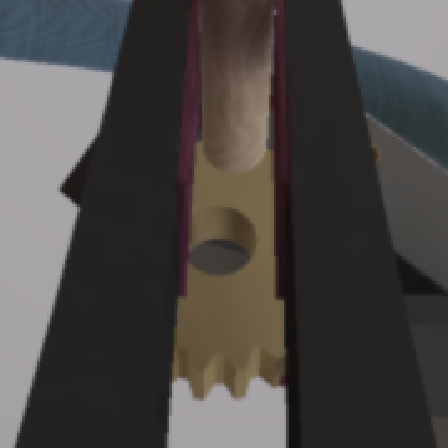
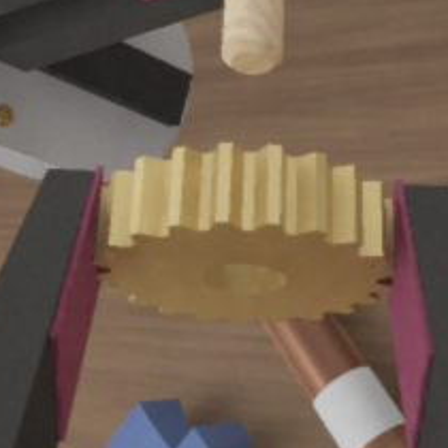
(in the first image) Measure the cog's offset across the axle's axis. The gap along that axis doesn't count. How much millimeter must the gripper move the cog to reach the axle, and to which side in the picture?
1.9 mm to the right

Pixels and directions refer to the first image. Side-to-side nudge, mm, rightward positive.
1.9 mm

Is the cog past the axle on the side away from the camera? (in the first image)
No

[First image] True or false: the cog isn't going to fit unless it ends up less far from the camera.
False
